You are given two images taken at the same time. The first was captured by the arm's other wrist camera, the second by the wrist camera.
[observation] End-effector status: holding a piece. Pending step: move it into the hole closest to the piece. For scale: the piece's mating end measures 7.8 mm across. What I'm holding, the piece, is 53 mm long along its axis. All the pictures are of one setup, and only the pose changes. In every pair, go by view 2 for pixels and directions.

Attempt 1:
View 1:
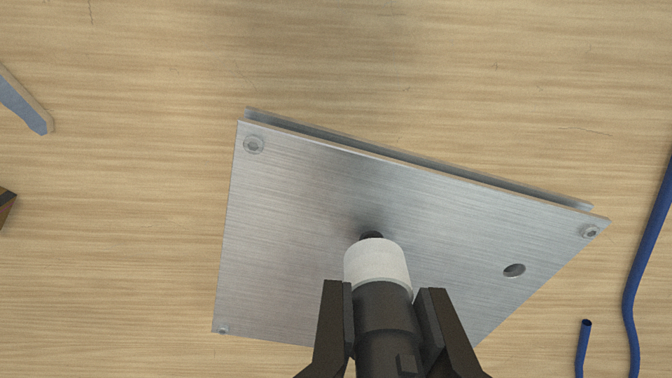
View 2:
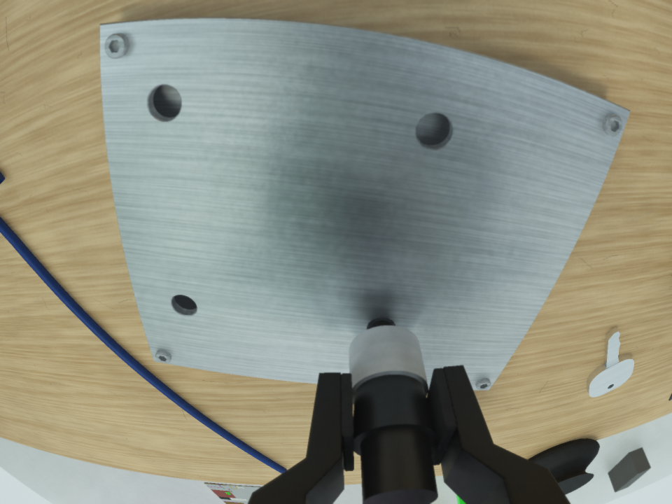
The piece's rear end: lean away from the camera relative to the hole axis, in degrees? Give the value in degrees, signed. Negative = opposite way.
-0.4
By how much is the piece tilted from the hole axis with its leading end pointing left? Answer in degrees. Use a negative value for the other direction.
0.1
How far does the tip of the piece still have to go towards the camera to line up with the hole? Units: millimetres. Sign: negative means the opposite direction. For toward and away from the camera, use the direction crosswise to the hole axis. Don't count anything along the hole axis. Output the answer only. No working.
-0.1
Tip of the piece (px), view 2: (381, 327)

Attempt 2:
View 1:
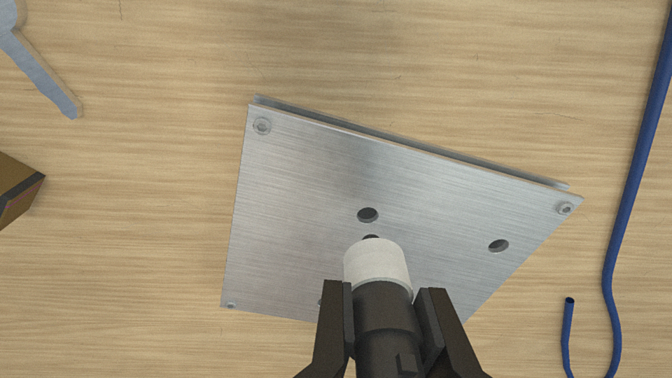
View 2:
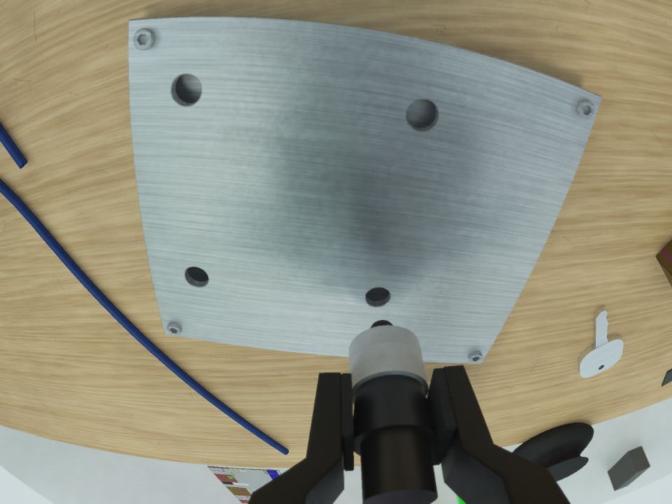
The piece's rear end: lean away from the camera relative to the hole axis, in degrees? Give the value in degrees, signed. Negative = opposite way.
0.0
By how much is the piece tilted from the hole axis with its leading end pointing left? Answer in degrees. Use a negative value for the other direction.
0.0
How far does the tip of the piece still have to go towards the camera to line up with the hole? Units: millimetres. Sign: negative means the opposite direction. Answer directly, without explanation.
0.0
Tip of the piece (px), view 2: (381, 327)

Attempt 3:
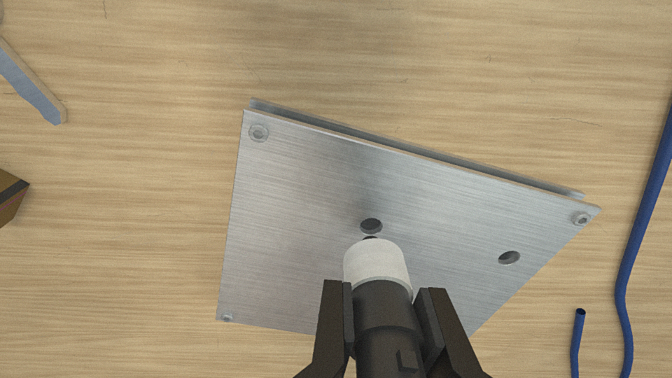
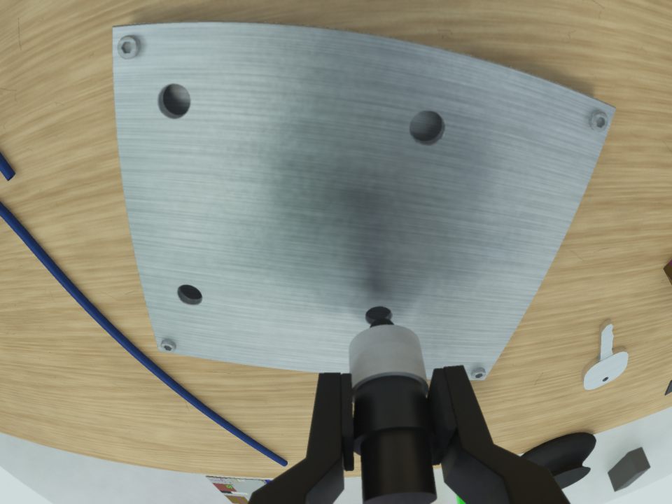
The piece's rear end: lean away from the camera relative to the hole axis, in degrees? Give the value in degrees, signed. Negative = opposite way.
2.0
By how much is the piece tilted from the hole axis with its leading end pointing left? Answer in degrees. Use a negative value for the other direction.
-0.2
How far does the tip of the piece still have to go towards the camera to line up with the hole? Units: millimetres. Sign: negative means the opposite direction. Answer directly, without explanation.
-2.0
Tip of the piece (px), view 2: (381, 325)

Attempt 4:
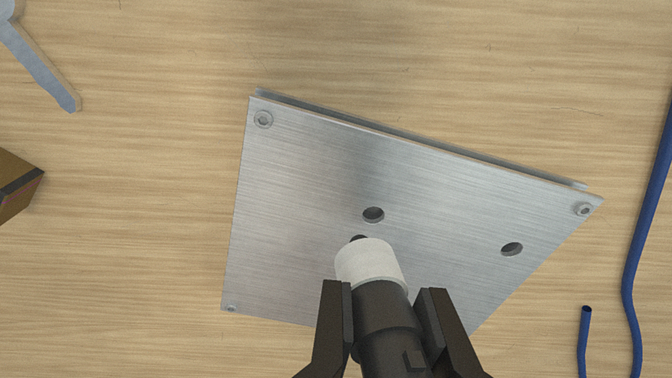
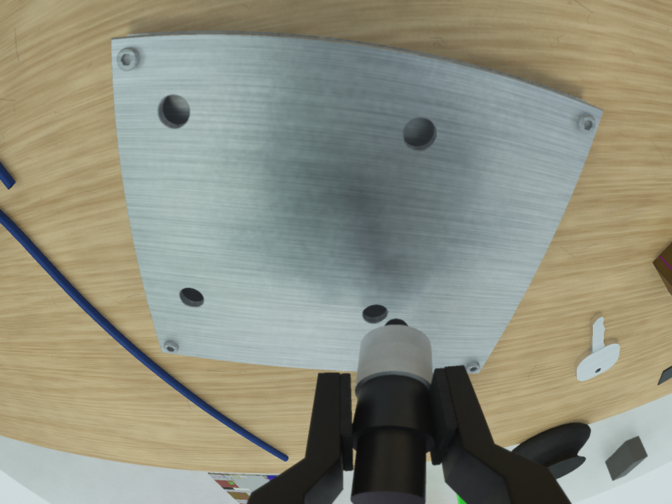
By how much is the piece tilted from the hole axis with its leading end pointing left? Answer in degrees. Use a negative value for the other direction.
-8.8
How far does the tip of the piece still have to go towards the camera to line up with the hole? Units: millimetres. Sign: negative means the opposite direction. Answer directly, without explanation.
-3.5
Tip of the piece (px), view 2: (396, 326)
